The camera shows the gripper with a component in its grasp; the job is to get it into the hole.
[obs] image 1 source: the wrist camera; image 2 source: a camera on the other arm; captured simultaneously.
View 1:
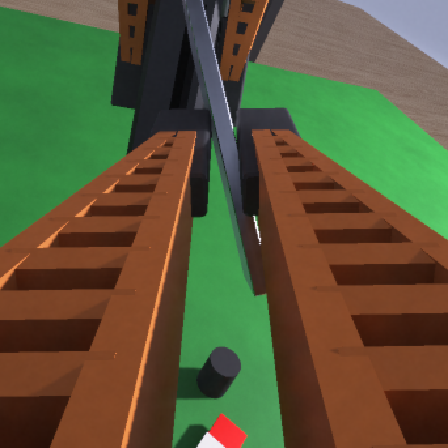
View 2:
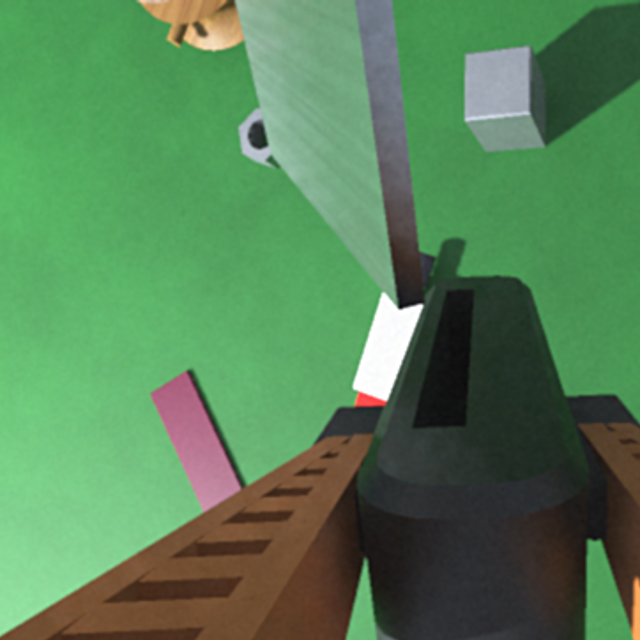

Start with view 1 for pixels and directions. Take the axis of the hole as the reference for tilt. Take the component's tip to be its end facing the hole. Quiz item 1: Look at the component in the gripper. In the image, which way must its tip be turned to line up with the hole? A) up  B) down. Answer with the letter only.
A
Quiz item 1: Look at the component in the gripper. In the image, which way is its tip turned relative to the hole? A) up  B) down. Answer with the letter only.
B
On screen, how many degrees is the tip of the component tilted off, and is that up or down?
16°, down
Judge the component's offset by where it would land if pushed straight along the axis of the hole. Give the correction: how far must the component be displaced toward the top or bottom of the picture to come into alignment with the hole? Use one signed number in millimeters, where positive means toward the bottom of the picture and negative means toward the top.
-12.5 mm
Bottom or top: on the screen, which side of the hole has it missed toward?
bottom
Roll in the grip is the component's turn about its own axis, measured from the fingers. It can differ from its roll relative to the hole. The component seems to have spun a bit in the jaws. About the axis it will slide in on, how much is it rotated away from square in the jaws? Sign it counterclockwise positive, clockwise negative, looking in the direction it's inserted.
12°
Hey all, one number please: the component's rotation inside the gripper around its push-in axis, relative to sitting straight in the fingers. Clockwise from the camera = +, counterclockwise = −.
-12°
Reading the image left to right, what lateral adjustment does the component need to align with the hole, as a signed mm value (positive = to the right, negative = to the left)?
-15.6 mm
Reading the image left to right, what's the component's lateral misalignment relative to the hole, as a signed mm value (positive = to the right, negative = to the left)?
+15.6 mm
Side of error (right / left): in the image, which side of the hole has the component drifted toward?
Right
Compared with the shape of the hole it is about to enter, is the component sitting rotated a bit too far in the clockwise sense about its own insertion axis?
No
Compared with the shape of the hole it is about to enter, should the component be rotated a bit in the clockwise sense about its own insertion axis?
Yes
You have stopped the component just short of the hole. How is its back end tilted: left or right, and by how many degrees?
Right, 3°
